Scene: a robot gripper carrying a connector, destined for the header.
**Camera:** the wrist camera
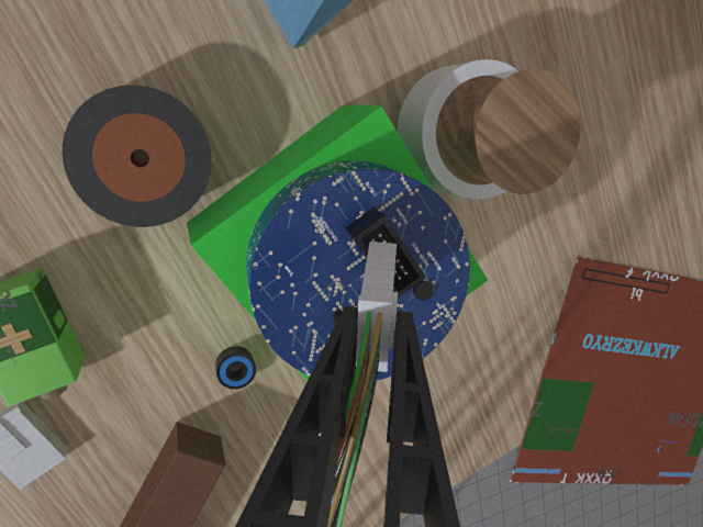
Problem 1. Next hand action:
Tilt the connector's back end 19 degrees right and 15 degrees up in the image, pivoting on its leading end. Turn it 35 degrees counterclockwise, as seen from its back end. Move the connector 4 mm right and 3 mm up in the image. Then slide it straight in.
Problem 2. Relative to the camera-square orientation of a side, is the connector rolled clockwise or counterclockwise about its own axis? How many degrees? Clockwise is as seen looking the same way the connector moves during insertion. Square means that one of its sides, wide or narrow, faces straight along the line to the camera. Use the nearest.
3 degrees counterclockwise
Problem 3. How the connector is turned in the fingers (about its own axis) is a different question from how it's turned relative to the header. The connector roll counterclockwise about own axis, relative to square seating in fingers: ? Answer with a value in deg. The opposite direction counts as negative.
0
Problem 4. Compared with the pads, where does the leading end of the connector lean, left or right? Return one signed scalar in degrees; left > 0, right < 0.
0
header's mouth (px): [391, 258]
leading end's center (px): [381, 272]
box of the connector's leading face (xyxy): [367, 241, 396, 301]
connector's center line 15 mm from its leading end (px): [377, 303]
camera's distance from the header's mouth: 16.7 cm
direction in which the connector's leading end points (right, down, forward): [0.11, -0.53, 0.84]
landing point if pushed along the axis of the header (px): [377, 268]
